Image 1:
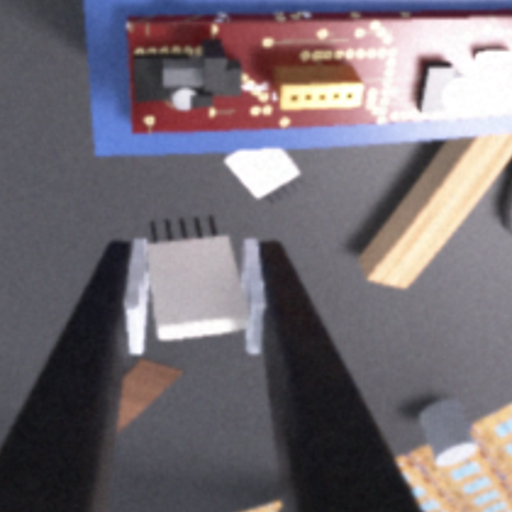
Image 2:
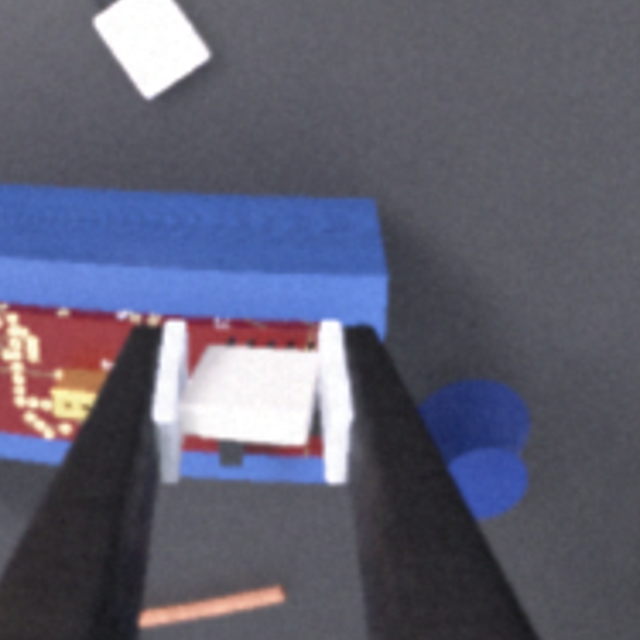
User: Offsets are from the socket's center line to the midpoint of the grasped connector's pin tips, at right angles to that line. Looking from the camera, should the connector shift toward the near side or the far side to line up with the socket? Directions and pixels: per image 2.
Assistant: Far side
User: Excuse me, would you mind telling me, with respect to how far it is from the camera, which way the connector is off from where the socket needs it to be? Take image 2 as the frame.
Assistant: Too near the camera
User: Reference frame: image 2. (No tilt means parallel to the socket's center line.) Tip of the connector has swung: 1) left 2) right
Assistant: 2
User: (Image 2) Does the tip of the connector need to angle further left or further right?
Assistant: Further left
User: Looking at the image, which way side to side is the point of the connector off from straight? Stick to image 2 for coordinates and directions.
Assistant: Right
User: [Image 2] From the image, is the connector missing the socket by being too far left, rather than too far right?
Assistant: No
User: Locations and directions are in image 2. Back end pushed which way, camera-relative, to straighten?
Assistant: Away from the camera.
